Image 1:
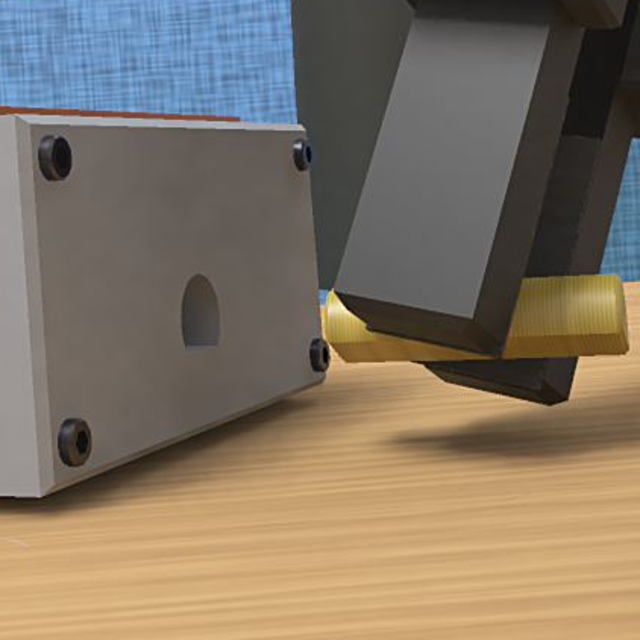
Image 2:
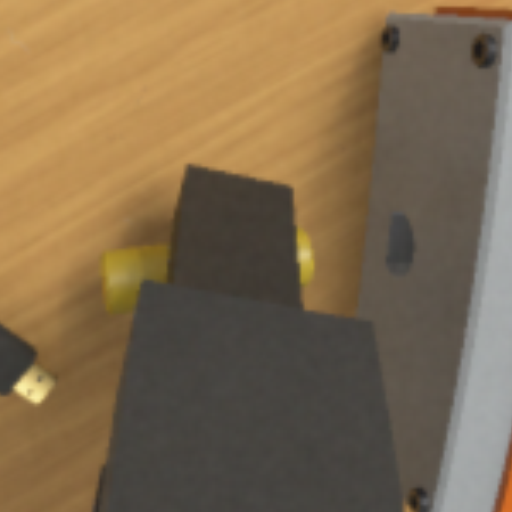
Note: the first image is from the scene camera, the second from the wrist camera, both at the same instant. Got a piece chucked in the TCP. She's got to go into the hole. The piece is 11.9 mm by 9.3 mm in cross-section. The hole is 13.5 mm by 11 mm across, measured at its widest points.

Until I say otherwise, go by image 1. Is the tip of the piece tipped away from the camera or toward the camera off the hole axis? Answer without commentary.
Toward
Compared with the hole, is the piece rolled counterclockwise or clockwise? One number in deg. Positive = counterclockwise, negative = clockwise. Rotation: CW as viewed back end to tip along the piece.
-23
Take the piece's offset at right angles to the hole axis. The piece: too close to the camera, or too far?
Too far
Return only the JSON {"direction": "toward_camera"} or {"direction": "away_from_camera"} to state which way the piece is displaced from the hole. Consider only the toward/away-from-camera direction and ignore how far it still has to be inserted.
{"direction": "away_from_camera"}
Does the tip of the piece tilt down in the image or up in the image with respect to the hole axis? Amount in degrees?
Down, 1°
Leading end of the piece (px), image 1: (333, 330)
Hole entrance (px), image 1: (201, 320)
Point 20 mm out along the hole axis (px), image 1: (331, 316)
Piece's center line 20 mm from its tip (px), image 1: (478, 324)
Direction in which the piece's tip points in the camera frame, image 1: [-0.92, 0.10, 0.37]
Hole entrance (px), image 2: (397, 244)
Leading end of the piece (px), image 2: (303, 256)
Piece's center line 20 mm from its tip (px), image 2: (203, 270)
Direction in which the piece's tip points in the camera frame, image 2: [0.96, -0.11, 0.27]
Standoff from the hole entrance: 19.3 mm
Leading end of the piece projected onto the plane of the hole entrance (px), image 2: (391, 253)
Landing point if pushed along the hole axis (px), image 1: (208, 333)
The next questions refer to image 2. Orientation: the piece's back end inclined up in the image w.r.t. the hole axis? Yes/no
No
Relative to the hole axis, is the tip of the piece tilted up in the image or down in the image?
Up
